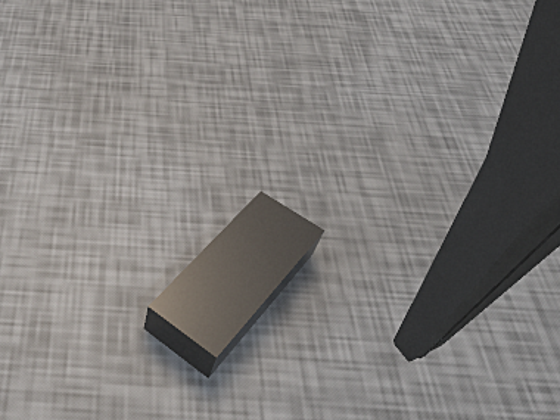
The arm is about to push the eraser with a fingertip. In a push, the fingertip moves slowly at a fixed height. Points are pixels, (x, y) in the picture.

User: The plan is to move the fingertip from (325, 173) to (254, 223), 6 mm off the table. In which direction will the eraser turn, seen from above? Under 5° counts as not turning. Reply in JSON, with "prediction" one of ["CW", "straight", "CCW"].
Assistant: {"prediction": "CCW"}
